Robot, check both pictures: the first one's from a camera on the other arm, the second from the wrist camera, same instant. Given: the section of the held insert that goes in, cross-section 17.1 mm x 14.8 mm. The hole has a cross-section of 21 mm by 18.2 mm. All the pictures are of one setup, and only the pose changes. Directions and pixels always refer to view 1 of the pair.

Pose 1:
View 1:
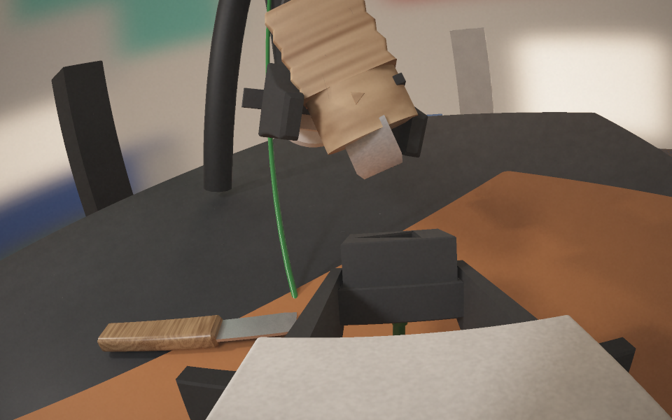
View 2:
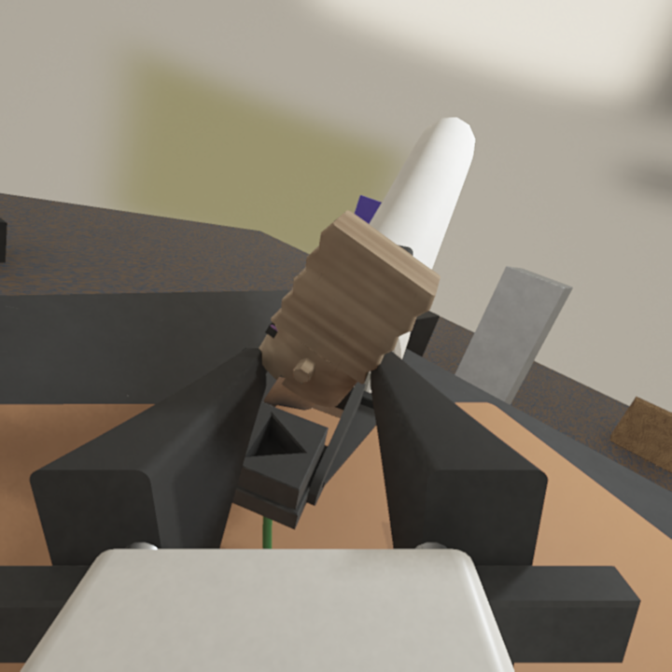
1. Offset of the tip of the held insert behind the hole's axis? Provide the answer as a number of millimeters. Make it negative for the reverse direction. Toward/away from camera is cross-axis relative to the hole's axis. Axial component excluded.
-2.7
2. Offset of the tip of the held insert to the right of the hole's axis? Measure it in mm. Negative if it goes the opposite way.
-0.9
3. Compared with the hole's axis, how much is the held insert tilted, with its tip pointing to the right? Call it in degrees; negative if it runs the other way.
19.5
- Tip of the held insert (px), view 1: (388, 168)

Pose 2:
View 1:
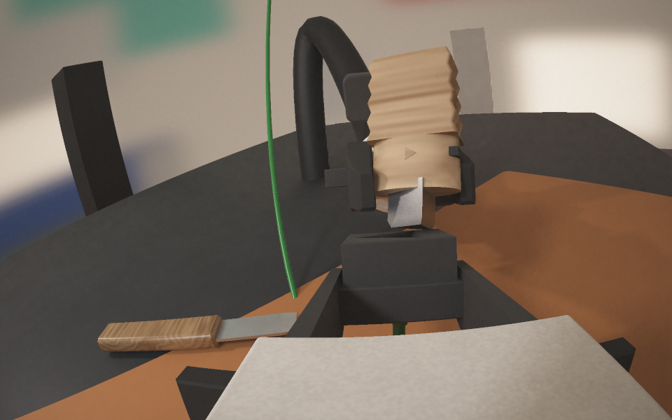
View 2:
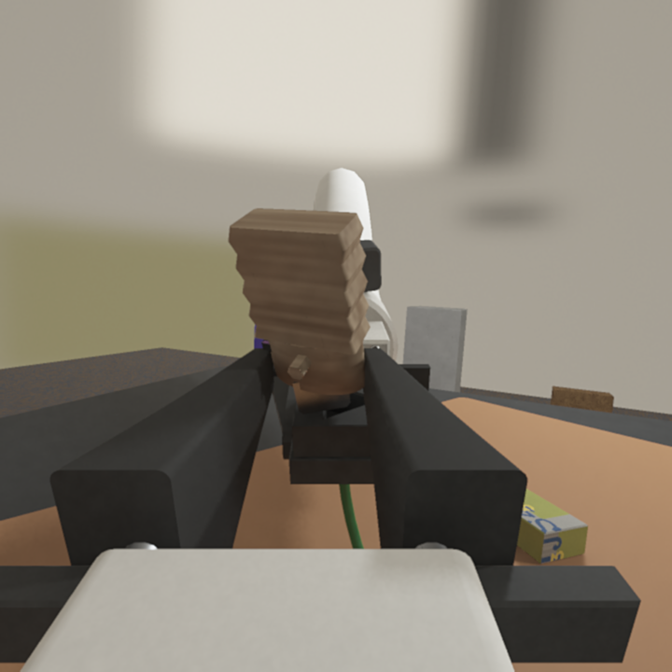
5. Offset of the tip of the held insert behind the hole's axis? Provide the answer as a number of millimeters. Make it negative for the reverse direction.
4.4
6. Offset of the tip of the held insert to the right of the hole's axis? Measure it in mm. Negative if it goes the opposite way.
6.2
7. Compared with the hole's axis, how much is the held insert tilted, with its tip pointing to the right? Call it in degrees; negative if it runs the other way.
-5.1
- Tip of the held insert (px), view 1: (414, 227)
